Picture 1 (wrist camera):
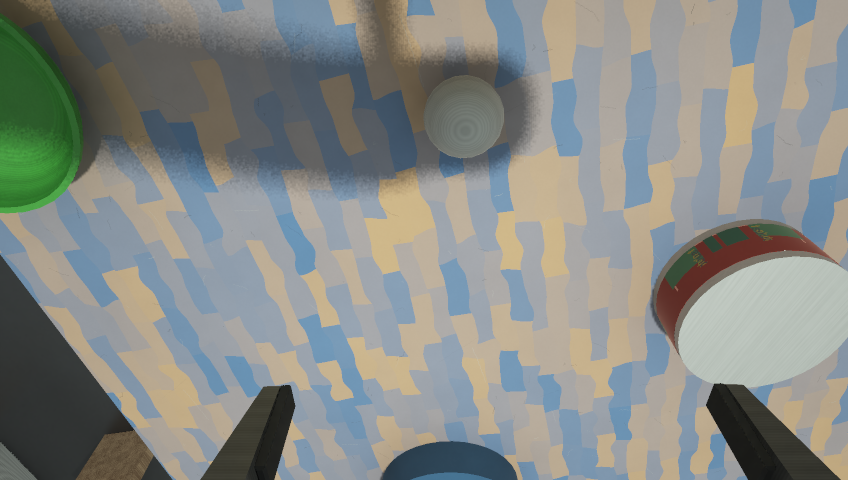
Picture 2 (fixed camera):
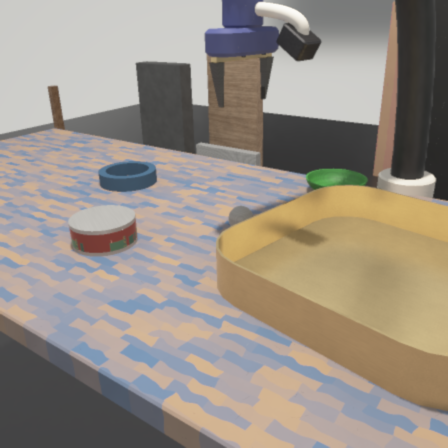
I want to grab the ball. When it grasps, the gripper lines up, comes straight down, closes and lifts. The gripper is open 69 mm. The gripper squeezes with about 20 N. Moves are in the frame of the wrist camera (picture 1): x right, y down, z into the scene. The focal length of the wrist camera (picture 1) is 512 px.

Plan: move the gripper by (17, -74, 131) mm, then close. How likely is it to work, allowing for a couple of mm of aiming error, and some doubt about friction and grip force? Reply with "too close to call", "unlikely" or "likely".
too close to call
